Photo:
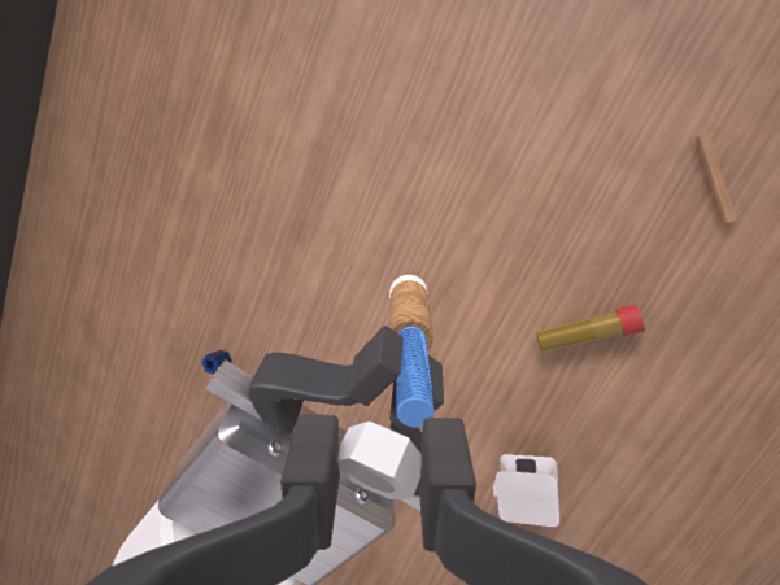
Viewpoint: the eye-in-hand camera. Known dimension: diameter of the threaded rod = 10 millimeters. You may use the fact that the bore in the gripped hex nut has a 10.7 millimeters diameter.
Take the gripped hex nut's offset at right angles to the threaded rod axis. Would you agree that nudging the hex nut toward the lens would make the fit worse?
Yes

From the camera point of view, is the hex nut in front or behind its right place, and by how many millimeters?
In front, 6 mm

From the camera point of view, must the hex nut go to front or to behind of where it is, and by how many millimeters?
To behind, 6 mm

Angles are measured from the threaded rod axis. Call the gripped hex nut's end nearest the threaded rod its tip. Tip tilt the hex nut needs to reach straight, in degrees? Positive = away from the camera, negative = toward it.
+25°

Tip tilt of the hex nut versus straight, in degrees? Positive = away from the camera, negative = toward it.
-25°

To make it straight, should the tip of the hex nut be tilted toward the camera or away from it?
The tip should be tilted 25° away from the camera.

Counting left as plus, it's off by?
7 mm

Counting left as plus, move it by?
-7 mm

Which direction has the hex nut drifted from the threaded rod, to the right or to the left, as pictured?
It has drifted to the left.

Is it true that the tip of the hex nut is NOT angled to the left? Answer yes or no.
yes

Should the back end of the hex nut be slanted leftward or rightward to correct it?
It should be slanted rightward.

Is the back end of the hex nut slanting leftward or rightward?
It slants leftward.
